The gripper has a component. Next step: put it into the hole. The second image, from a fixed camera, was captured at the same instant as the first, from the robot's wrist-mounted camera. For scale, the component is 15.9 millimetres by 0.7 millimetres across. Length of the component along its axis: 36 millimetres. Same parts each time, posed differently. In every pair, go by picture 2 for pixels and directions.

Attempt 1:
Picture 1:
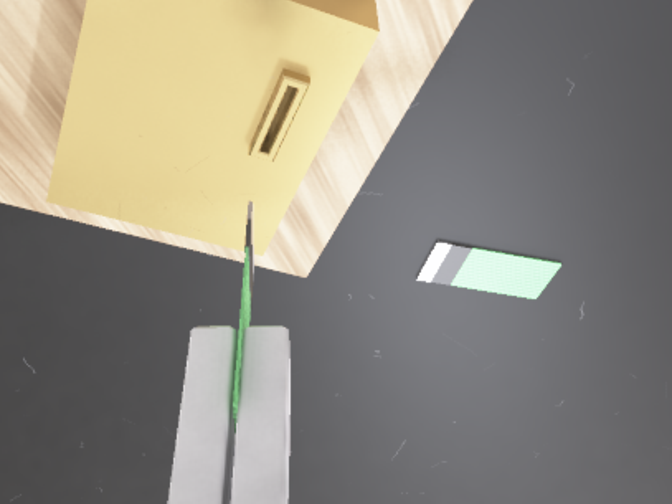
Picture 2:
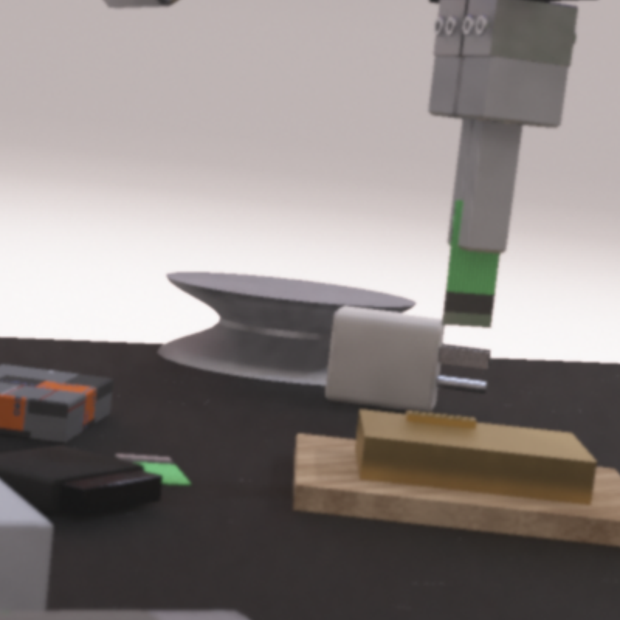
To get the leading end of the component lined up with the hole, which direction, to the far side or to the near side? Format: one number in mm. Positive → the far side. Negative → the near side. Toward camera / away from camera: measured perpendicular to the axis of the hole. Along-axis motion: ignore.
2
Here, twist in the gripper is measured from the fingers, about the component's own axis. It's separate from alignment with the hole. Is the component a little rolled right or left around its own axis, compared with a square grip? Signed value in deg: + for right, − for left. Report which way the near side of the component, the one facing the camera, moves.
-3
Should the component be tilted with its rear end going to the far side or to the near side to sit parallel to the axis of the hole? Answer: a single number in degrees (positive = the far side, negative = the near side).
0
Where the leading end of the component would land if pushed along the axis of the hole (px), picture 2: (454, 418)
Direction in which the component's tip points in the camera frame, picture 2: [-0.10, 0.98, 0.16]

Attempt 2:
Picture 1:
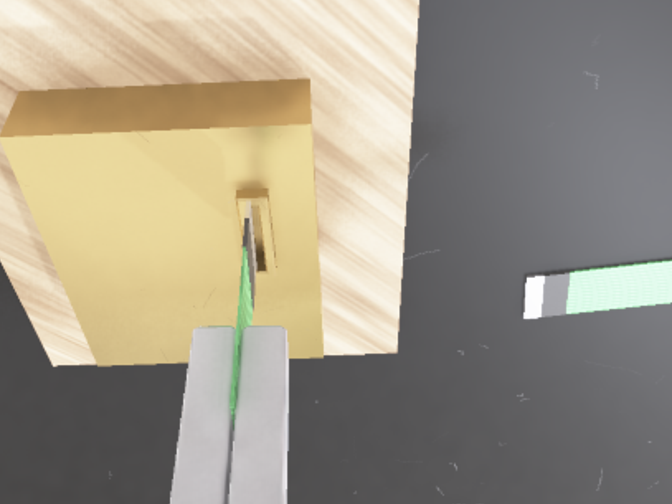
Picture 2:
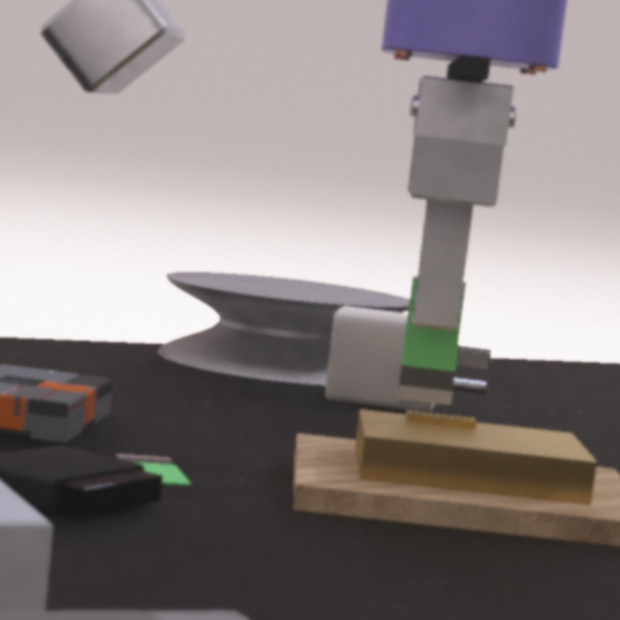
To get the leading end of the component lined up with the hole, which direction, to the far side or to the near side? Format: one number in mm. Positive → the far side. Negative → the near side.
1
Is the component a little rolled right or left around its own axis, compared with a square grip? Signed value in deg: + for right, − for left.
0
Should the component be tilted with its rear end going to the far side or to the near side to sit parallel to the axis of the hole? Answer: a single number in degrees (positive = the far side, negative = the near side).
1
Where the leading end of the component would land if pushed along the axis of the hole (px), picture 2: (422, 413)
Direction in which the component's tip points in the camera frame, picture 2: [-0.11, 0.98, 0.17]

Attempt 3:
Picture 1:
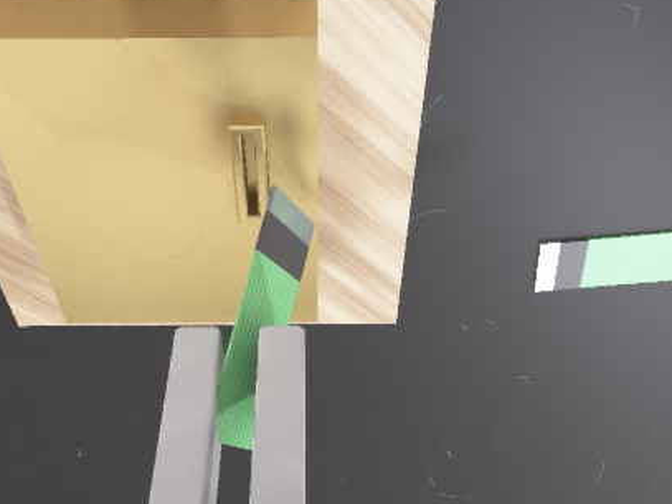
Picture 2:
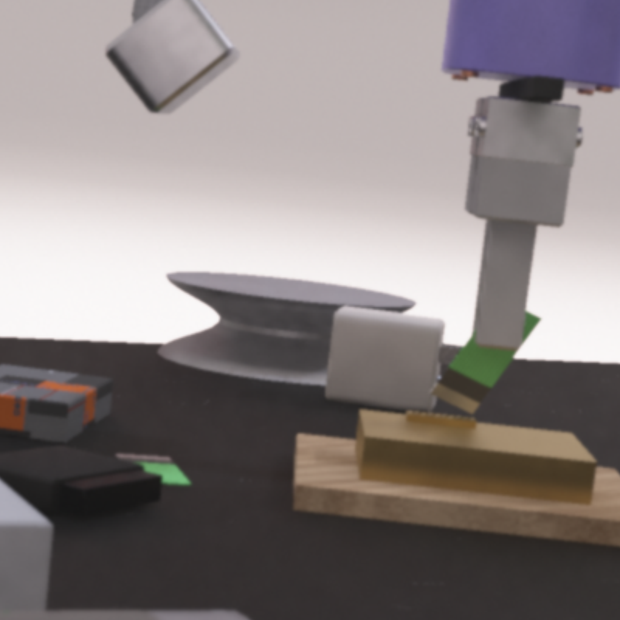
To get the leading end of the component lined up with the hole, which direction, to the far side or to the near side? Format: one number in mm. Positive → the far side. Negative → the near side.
-7
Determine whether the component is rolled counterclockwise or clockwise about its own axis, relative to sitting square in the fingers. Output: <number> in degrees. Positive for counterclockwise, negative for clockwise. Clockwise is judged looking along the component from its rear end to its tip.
21
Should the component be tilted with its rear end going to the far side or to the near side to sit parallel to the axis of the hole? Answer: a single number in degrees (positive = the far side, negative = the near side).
13
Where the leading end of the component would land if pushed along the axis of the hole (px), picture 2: (449, 413)
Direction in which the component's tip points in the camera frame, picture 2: [-0.53, 0.76, 0.38]
